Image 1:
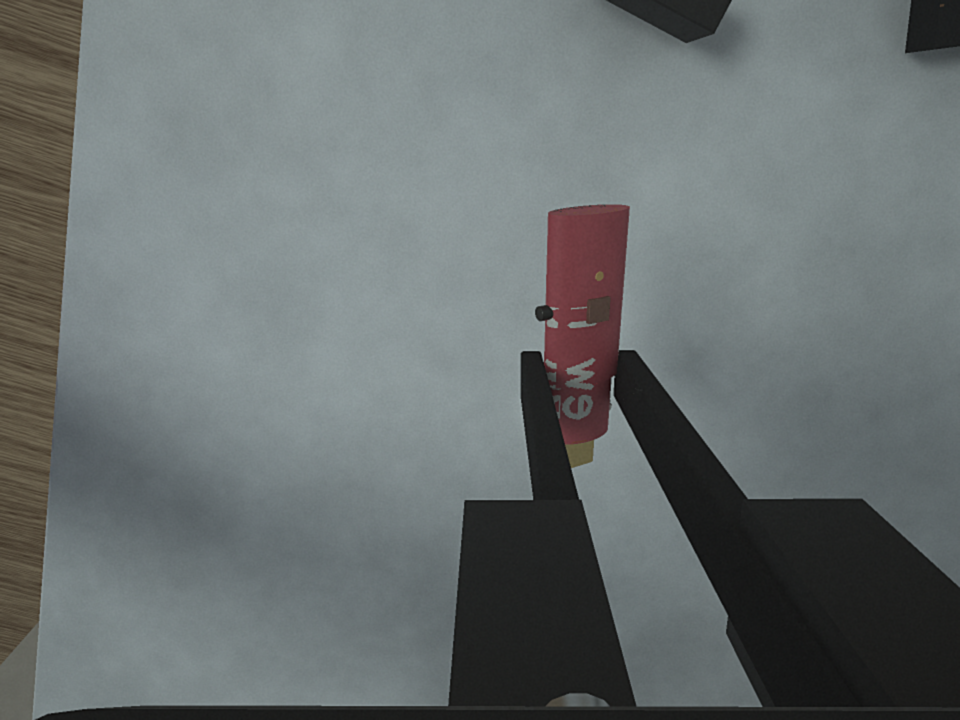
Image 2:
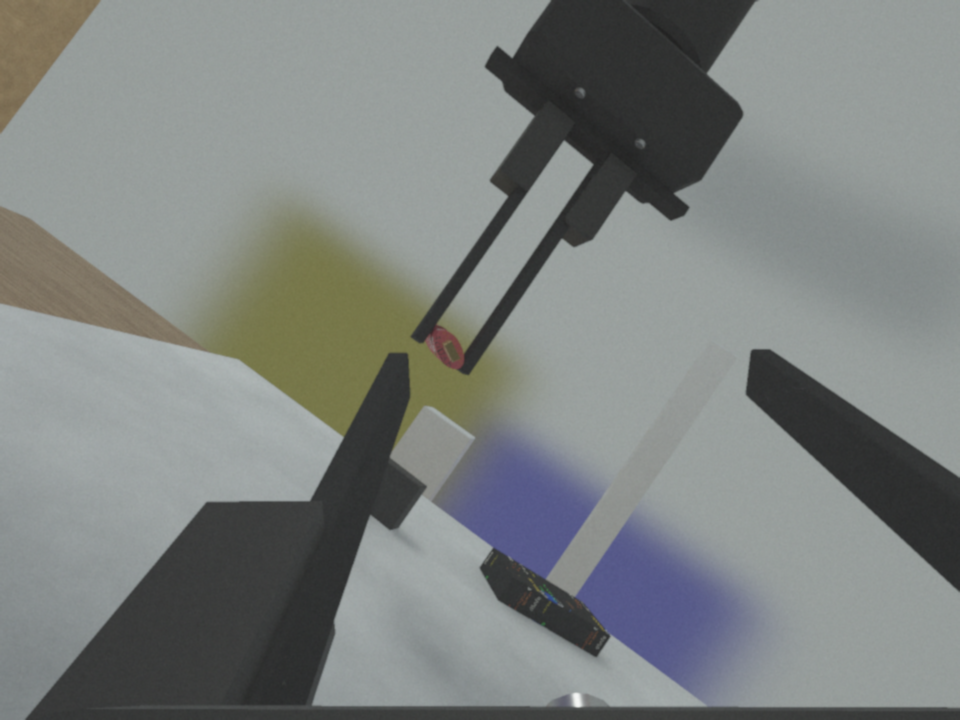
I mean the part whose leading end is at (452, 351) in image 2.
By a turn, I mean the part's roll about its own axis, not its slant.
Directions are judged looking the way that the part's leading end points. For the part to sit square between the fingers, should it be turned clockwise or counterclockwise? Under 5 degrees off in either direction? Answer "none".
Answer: Clockwise
